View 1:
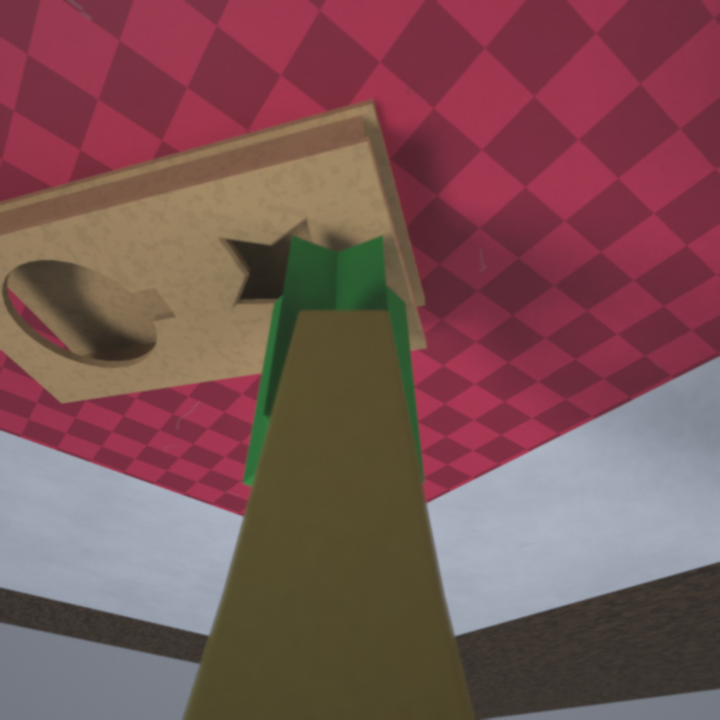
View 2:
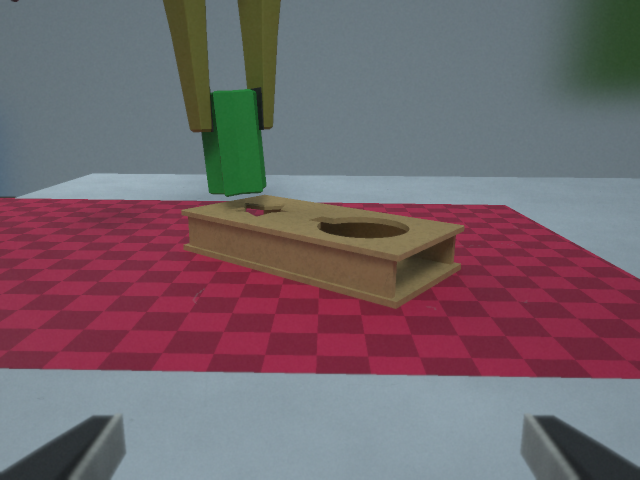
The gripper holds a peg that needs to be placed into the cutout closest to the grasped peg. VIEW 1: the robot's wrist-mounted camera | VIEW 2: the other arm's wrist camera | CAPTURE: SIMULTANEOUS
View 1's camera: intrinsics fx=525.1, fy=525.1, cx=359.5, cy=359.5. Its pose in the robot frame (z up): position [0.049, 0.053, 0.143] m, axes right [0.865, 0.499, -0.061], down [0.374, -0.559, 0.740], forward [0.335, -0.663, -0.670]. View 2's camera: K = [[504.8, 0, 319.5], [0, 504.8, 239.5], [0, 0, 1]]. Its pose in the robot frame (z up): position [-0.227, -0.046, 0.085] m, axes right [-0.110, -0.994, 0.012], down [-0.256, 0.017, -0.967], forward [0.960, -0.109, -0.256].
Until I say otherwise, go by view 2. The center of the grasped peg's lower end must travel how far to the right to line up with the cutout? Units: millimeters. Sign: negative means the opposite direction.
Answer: 13

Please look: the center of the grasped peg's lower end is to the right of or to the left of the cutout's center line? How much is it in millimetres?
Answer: Left, 13 mm

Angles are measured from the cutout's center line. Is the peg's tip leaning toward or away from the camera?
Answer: It's leaning toward the camera.

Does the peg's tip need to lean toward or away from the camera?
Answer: It needs to lean away from the camera.

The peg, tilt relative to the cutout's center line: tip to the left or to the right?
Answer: Right

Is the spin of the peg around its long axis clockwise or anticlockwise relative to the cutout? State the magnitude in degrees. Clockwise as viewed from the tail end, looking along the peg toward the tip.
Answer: Clockwise, 16.2°

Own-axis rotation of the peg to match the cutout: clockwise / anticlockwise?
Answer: Anticlockwise

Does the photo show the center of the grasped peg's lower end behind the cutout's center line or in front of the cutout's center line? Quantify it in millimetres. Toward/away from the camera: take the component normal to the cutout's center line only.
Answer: Behind, 11 mm

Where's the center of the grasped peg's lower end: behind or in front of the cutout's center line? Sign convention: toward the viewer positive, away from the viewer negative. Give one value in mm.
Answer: -11
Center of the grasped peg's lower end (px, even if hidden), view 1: x=339, y=282
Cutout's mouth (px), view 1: x=287, y=279
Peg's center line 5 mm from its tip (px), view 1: x=338, y=294
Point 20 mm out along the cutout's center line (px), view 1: x=275, y=327
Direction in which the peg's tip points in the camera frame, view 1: [-0.01, -0.70, 0.71]
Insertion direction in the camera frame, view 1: [0.06, -0.74, 0.67]
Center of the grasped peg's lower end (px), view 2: x=240, y=192
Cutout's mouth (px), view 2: x=262, y=208
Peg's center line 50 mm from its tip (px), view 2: x=230, y=108
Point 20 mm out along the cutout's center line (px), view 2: x=261, y=175
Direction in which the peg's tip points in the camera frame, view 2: [0.07, 0.97, 0.24]
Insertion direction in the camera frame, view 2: [-0.01, 0.97, 0.26]
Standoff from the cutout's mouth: 8 mm
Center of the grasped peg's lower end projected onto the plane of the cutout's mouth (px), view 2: x=240, y=205
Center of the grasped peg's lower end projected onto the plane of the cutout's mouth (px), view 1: x=341, y=264
